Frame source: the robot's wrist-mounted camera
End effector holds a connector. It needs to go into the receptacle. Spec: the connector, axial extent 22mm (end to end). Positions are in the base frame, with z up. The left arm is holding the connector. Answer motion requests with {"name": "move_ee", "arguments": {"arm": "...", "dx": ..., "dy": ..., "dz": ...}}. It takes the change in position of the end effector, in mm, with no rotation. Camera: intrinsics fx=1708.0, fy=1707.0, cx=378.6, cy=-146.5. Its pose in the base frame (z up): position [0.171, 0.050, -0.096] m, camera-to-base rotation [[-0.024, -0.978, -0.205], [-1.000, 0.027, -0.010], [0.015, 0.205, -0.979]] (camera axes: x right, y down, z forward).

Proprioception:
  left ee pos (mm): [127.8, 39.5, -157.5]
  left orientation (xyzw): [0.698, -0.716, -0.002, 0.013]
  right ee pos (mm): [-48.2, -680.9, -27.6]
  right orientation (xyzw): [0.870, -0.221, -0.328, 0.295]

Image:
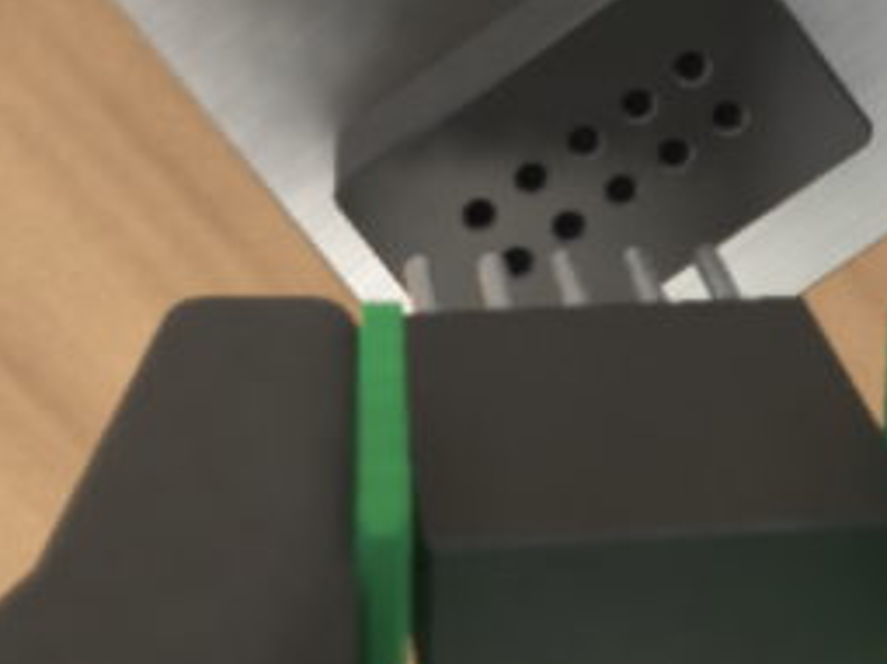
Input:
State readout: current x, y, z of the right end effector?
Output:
[-48.2, -680.9, -27.6]
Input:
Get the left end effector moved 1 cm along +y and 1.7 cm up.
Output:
{"name": "move_ee", "arguments": {"arm": "left", "dx": 0.0, "dy": 10.0, "dz": 17.0}}
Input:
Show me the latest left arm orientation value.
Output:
[0.698, -0.716, -0.002, 0.013]
